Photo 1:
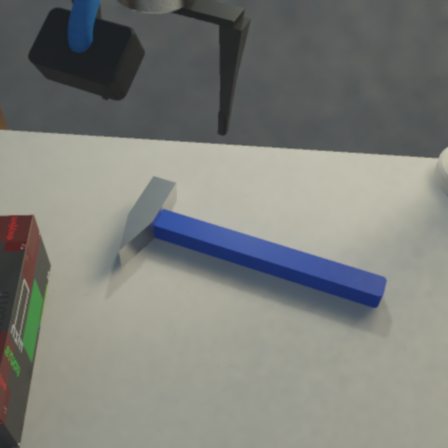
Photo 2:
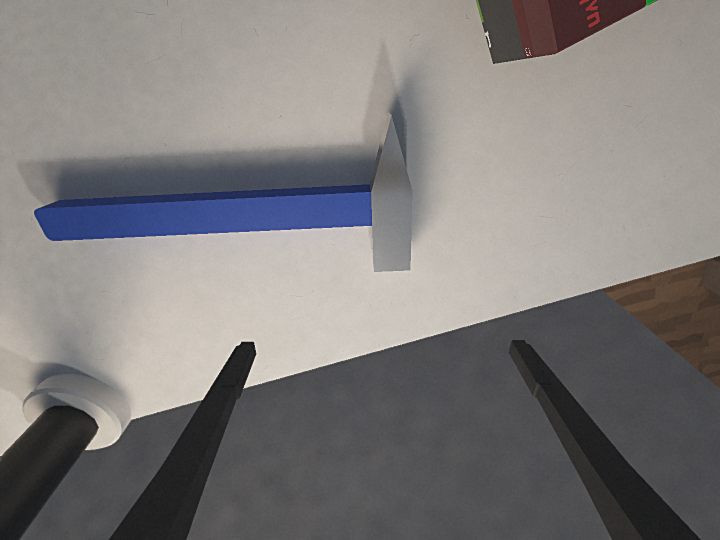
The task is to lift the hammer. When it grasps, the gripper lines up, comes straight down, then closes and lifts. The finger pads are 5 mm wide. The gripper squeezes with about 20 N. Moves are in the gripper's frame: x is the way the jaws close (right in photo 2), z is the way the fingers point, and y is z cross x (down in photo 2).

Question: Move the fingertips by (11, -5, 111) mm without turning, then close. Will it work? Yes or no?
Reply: Yes
